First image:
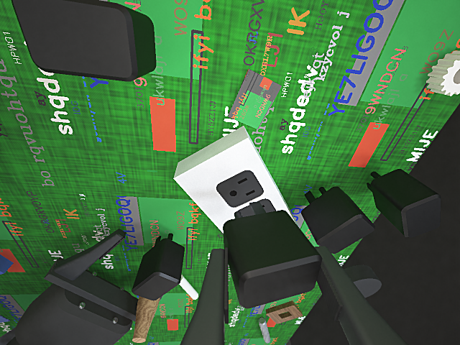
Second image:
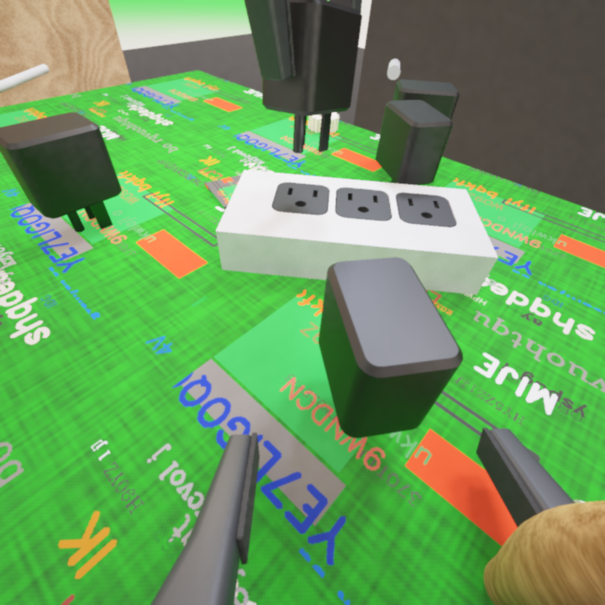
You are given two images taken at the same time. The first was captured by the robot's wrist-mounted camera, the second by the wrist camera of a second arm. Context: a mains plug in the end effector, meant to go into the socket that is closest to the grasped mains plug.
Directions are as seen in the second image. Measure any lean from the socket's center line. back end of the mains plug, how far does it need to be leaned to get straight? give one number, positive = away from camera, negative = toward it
-10.7°
